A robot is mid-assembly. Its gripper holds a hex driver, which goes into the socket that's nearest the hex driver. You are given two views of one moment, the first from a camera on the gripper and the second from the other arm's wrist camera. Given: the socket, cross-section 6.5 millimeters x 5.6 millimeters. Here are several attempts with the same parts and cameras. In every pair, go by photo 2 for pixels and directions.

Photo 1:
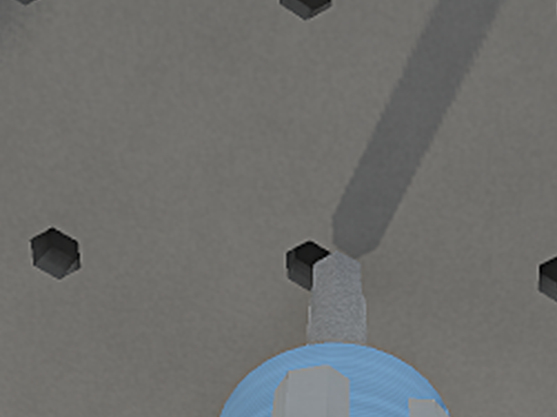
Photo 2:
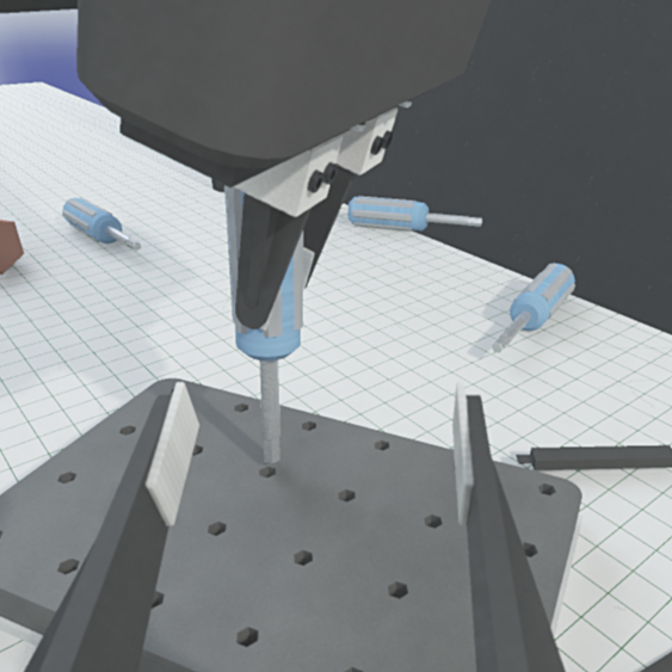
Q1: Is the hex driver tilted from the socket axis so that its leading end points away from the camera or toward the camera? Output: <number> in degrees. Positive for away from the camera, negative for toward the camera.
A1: -5

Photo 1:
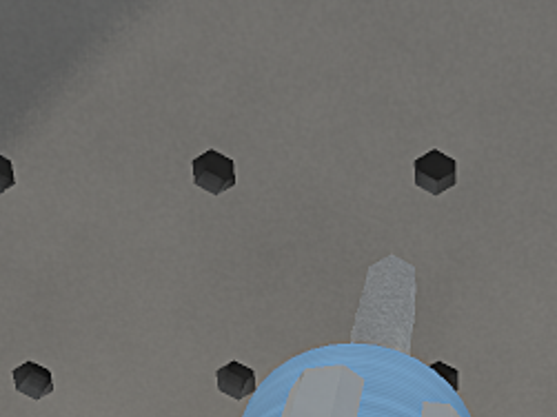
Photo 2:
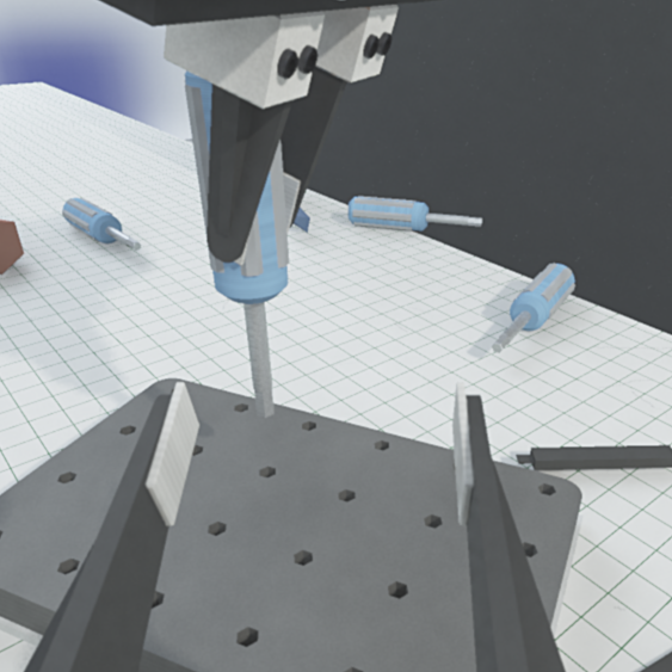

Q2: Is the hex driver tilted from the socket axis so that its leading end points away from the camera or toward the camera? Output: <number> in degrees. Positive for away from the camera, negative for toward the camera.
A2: 0

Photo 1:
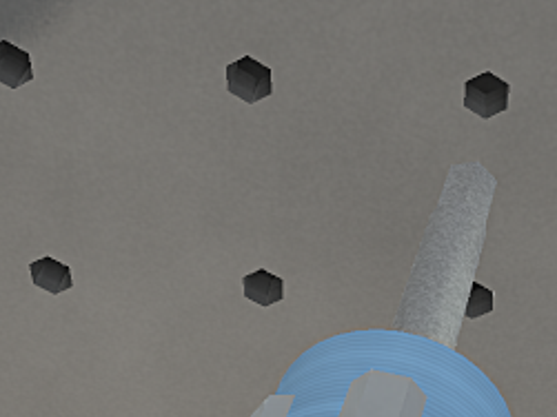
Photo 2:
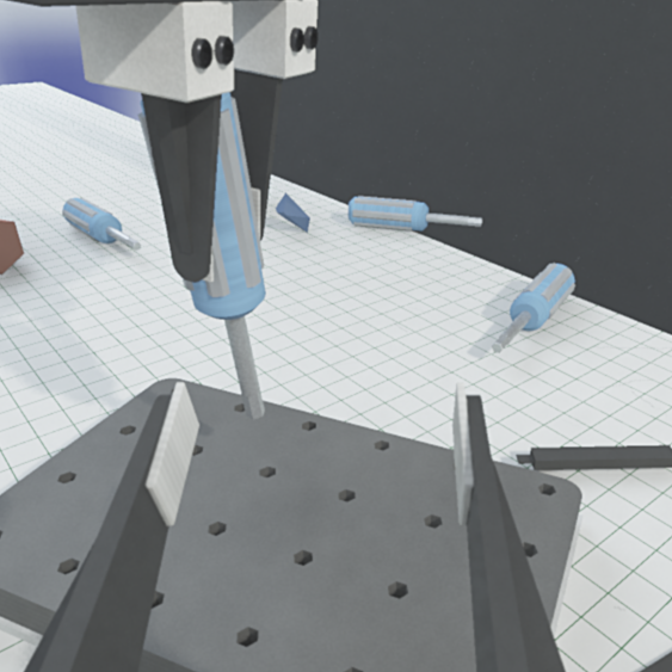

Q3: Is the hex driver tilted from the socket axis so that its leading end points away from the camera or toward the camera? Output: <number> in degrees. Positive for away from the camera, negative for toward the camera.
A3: +6
